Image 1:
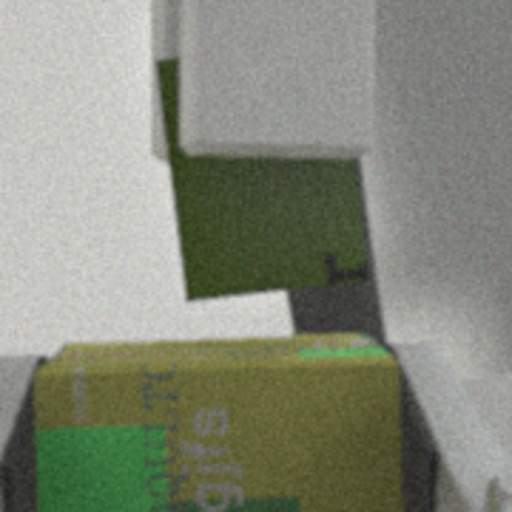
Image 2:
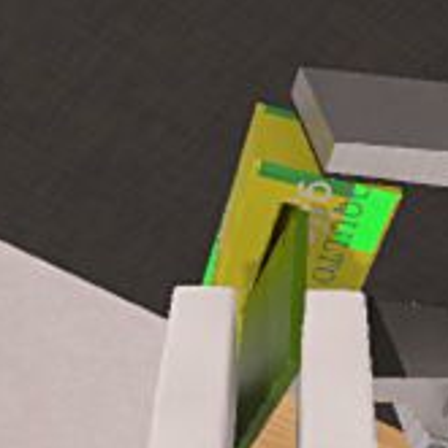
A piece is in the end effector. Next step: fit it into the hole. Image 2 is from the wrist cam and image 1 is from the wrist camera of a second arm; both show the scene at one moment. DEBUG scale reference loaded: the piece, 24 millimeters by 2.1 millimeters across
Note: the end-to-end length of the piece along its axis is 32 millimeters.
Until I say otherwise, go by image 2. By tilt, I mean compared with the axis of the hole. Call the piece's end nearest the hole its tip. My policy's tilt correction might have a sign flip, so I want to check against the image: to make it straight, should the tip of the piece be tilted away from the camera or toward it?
The tip should be tilted away from the camera.

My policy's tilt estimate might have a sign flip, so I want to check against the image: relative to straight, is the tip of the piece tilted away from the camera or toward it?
The tip is tilted toward the camera.

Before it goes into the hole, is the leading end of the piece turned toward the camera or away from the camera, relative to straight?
toward

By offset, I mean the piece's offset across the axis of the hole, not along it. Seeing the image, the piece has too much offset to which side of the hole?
The right

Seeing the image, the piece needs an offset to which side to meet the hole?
The left

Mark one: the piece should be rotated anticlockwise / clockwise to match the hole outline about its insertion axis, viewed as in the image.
anticlockwise

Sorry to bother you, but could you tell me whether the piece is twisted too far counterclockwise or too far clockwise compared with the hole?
Clockwise

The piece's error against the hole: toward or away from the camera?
Toward

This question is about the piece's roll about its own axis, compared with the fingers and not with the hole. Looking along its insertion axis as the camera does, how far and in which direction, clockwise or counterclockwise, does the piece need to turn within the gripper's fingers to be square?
It needs to turn 20° counterclockwise in the fingers.

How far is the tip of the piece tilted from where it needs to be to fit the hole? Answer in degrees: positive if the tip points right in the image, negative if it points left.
+2°
